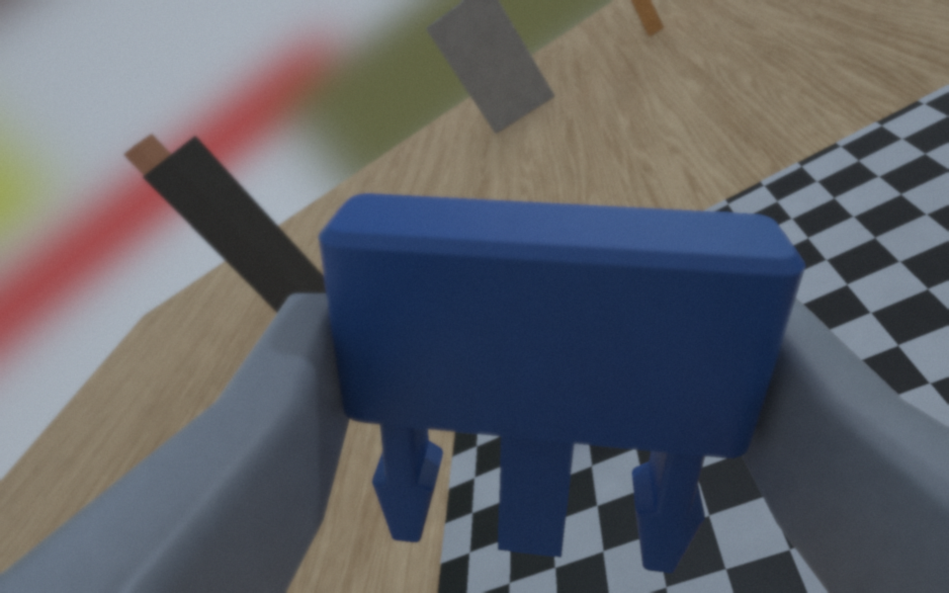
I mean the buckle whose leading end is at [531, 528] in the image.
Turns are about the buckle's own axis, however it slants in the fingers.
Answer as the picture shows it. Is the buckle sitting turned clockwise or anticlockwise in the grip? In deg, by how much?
clockwise, 7.8°
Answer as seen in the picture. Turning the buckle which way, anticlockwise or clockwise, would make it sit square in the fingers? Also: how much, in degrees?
anticlockwise, 7.8°
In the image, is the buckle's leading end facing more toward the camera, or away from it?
away
